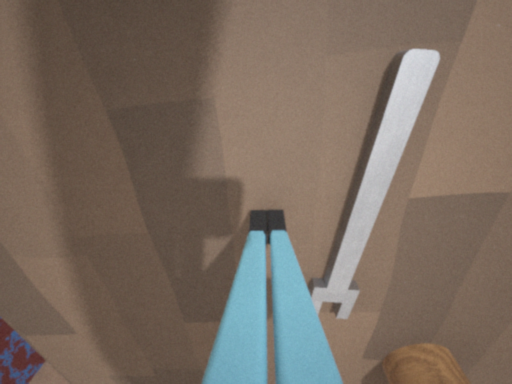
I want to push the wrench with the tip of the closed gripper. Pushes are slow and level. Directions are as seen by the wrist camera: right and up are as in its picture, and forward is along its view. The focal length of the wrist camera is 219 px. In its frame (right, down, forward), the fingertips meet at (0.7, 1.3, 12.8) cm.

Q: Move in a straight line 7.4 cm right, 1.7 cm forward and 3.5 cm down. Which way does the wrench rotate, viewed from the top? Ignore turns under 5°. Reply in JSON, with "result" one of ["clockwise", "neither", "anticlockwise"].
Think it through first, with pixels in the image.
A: The push goes from (267, 214) to (377, 265).
In the image, it goes mostly right.
The center of mass is at (353, 233).
The push's line passes below the center of mass.
Pushing right, below the center of mass, turns it counterclockwise.
Answer: {"result": "anticlockwise"}
